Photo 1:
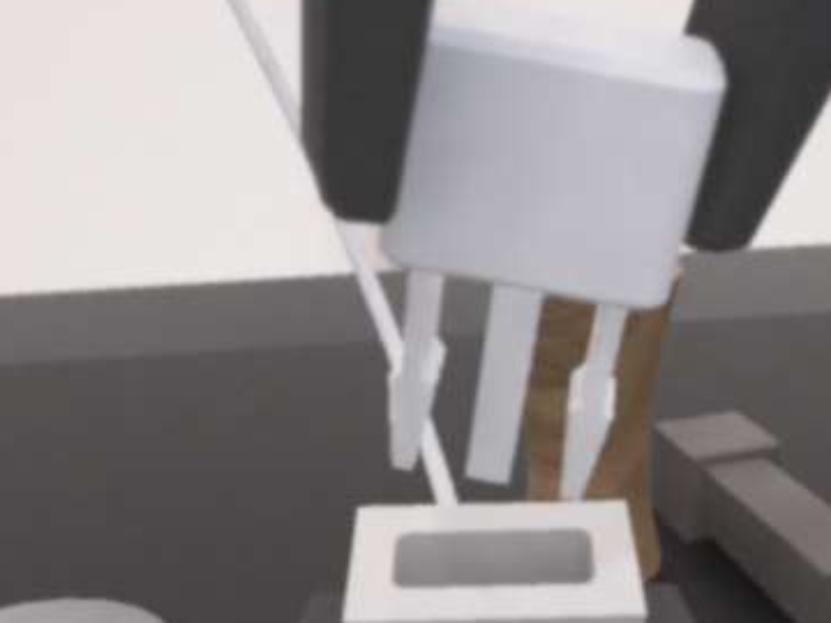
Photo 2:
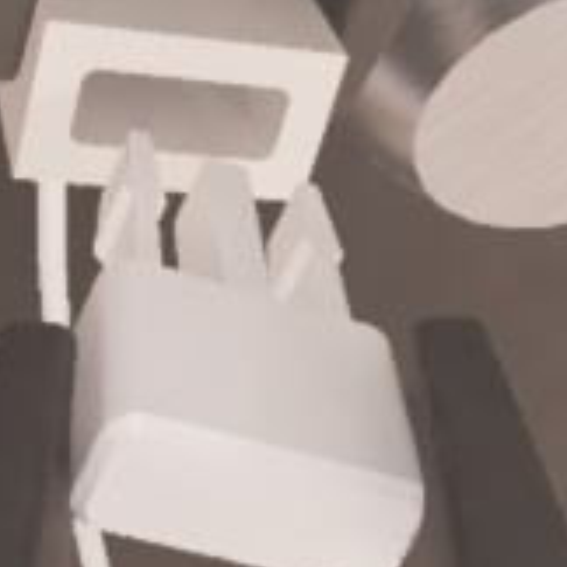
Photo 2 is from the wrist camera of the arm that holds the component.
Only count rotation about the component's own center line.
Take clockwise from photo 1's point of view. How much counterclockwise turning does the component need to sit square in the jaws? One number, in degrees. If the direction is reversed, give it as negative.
23.3
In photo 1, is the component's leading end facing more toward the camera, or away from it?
Away
